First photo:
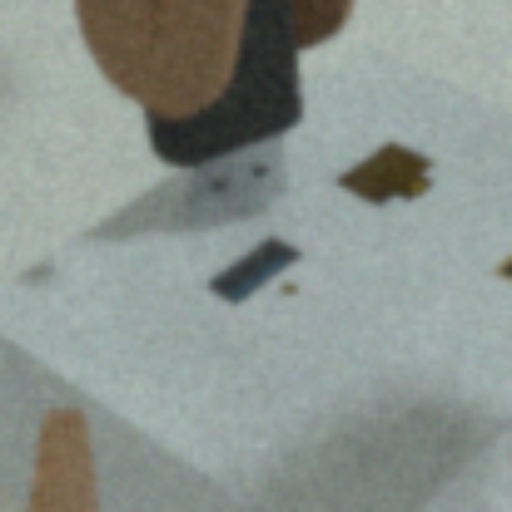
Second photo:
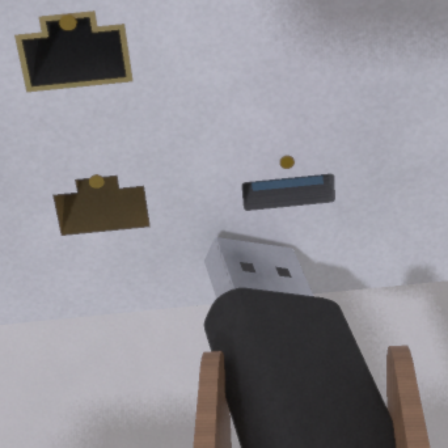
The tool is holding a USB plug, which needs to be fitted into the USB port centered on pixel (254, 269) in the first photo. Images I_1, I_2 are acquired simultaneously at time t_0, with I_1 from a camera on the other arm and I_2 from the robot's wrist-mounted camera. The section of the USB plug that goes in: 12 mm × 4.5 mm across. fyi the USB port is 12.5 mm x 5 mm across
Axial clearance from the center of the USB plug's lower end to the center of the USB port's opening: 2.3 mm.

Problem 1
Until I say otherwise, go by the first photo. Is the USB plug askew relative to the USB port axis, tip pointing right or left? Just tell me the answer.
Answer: Right
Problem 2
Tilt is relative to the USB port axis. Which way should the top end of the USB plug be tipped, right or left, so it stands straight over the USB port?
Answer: It should be tipped right.
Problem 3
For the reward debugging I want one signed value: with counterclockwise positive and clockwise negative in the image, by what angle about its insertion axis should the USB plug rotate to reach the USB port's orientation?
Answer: 26°
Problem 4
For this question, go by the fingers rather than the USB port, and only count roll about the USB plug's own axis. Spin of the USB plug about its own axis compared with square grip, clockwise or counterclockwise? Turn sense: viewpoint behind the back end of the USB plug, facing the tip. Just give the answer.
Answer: Clockwise
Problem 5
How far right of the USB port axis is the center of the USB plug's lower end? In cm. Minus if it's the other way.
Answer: -0.24
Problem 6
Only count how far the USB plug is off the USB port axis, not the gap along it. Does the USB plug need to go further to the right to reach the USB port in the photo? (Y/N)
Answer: Y
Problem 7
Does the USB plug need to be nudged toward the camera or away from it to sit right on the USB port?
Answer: Toward it
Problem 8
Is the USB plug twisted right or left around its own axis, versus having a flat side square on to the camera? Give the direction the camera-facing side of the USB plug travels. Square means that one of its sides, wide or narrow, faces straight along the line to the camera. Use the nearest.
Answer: Right
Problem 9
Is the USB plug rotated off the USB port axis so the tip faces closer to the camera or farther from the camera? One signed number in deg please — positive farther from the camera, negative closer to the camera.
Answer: 7
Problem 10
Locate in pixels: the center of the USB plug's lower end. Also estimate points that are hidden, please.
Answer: (236, 199)
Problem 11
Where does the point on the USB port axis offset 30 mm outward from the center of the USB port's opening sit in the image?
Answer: (262, 59)
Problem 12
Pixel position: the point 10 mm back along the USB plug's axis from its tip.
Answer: (228, 140)
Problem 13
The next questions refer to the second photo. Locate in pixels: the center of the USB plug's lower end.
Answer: (248, 254)
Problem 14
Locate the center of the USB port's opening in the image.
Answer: (288, 192)
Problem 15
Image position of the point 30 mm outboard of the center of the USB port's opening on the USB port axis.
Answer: (320, 363)
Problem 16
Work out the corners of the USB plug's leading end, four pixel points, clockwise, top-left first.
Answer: (214, 235), (293, 247), (281, 271), (202, 261)
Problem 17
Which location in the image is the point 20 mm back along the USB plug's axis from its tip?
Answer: (290, 363)
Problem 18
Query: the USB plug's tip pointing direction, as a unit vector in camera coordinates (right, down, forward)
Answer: [-0.22, -0.51, 0.83]
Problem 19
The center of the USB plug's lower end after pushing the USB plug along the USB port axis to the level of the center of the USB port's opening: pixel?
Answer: (247, 242)
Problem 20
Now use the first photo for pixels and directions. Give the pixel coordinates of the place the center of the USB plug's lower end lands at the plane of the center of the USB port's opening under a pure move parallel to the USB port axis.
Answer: (235, 214)
